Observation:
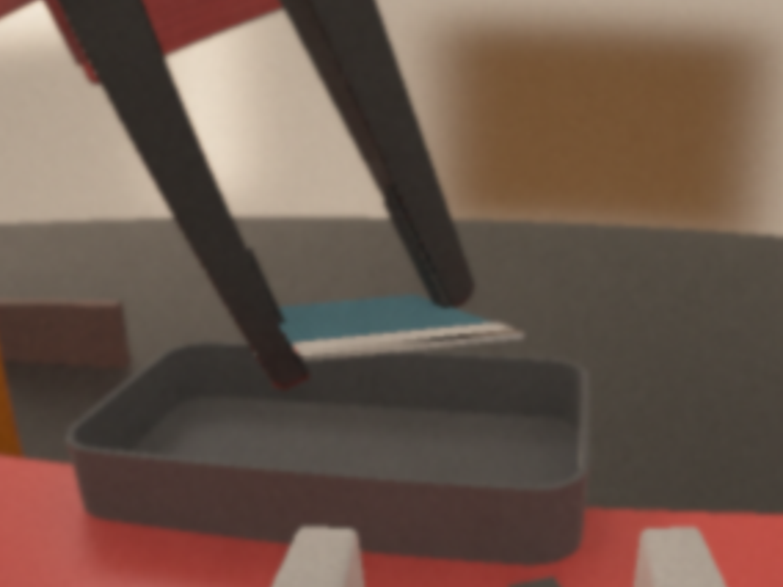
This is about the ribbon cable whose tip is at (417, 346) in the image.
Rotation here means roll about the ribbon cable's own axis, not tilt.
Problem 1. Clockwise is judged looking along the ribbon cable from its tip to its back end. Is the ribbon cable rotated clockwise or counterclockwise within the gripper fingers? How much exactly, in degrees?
20 deg clockwise
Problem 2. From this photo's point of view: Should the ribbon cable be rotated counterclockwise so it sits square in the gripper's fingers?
Yes
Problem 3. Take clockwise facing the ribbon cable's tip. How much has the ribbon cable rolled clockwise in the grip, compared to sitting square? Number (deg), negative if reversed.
20
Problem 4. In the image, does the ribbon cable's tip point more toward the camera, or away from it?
Toward
